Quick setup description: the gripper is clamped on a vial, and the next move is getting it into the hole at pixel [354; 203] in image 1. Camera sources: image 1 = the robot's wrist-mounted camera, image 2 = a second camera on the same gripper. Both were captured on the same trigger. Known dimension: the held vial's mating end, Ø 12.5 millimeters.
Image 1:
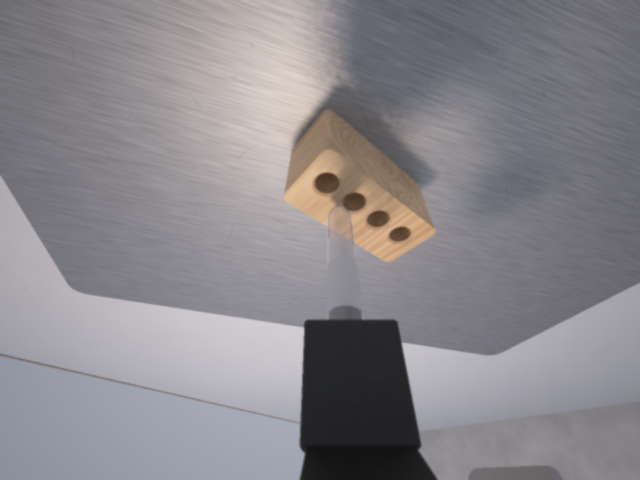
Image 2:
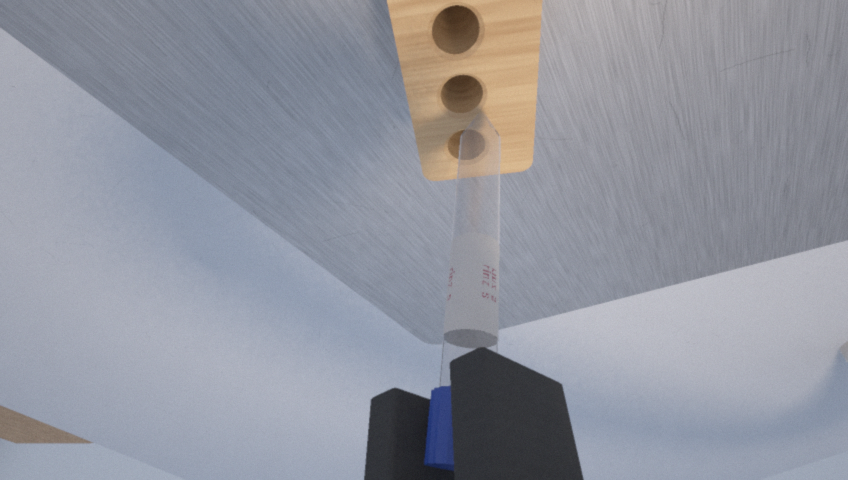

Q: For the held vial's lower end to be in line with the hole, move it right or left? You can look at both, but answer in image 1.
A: right

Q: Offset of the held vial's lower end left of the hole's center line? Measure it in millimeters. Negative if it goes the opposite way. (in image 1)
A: +8.7

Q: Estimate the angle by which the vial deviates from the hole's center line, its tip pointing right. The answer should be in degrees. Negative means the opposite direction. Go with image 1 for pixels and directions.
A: -1

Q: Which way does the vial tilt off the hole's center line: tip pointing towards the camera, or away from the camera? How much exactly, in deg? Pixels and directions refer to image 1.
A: away, 9°

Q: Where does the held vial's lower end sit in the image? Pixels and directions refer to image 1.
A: (338, 206)

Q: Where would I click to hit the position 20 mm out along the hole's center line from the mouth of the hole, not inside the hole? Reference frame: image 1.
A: (356, 228)

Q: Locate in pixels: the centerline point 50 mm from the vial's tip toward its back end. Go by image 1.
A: (342, 267)

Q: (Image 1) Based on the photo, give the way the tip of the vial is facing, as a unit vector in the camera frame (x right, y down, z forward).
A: [0.02, -0.61, 0.79]

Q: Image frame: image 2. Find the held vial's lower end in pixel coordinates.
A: (481, 116)

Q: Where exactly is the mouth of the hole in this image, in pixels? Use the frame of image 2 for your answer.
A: (461, 96)

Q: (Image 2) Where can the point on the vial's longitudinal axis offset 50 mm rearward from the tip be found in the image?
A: (475, 245)

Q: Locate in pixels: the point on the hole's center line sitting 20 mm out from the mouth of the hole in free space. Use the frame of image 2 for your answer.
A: (465, 135)

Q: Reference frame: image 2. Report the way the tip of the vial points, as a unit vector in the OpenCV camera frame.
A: [0.11, -0.84, 0.54]

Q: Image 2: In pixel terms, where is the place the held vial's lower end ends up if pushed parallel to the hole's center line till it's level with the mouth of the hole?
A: (480, 112)

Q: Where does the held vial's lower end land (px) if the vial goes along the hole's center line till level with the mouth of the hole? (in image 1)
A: (338, 203)
